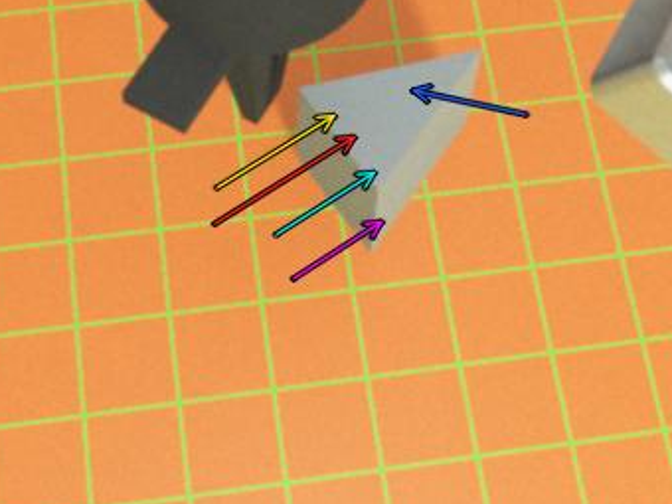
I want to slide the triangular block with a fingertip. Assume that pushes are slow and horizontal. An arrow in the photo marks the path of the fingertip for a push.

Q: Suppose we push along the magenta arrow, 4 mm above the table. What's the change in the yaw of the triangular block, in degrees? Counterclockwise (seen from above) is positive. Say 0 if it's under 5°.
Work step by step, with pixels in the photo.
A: The push goes from (293, 278) to (381, 222).
In the photo, it goes mostly right.
The center of mass is at (382, 144). Projected to the push's height, it's at (379, 170).
The push's line passes below the center of mass.
Pushing right, below the center of mass, turns it counterclockwise.
Answer: 34
